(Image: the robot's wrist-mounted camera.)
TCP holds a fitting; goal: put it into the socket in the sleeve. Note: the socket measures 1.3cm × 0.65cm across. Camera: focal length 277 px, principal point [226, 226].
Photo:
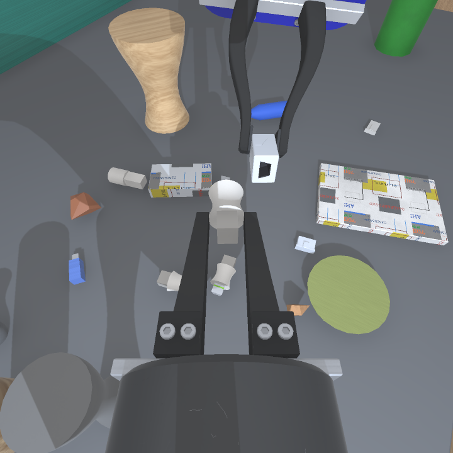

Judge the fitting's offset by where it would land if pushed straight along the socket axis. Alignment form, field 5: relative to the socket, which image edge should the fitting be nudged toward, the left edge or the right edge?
Right edge

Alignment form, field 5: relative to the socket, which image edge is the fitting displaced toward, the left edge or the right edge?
Left edge

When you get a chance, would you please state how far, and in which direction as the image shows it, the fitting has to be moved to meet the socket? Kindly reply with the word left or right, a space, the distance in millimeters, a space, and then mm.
right 25.8 mm
